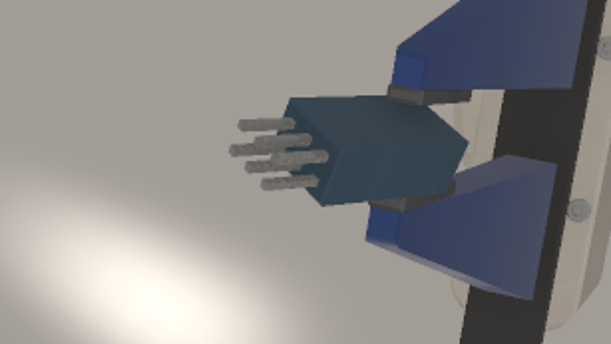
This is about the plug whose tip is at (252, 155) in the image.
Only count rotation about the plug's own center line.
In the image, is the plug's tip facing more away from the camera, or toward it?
toward

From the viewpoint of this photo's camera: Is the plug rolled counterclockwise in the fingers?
no

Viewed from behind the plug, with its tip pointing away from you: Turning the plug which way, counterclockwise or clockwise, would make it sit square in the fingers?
clockwise
